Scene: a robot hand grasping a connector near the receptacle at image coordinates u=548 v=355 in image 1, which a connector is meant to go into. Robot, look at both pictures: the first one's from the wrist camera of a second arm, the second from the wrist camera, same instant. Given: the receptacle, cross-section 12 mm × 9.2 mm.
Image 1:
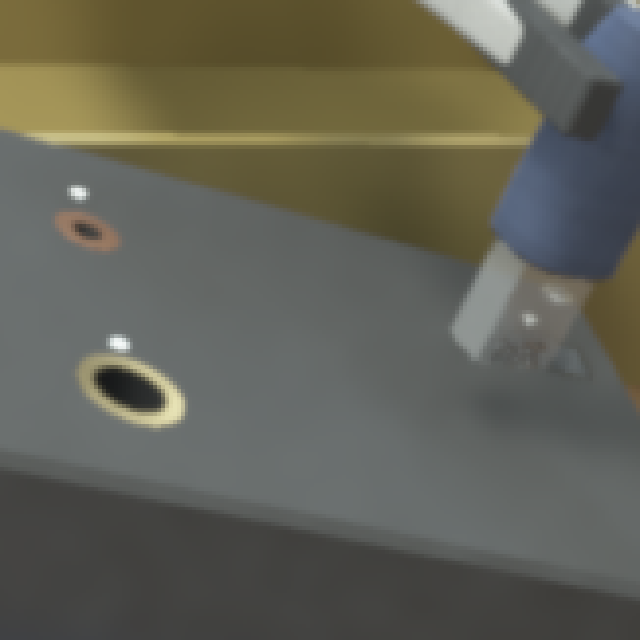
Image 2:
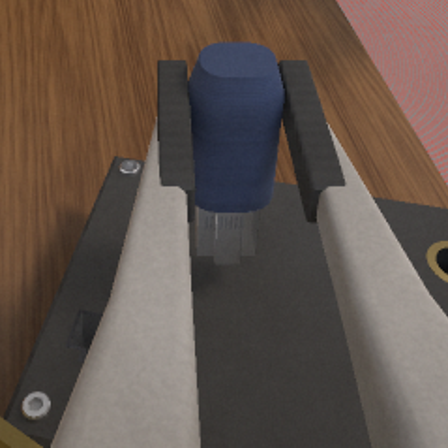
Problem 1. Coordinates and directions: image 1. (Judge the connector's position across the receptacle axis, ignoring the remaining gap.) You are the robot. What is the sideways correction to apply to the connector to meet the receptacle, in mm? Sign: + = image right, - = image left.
+6.0 mm
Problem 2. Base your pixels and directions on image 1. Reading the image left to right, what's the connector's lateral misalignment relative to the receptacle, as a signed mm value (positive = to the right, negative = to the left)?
-6.0 mm
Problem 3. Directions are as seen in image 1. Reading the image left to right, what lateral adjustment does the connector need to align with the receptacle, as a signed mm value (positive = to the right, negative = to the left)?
+6.0 mm
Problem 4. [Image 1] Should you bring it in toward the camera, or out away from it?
Out away from it
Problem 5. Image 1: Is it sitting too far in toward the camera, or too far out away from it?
Too far in toward the camera
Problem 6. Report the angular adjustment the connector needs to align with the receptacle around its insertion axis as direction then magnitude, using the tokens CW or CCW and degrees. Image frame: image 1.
CW 13
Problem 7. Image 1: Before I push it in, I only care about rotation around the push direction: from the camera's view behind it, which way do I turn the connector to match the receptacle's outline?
Clockwise
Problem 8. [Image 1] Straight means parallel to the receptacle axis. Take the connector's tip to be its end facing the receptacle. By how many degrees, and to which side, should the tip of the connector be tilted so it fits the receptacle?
2° to the left
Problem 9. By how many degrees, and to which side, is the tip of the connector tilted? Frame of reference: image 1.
2° to the right
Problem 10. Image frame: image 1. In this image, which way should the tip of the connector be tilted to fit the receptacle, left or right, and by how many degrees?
Left, 2 degrees
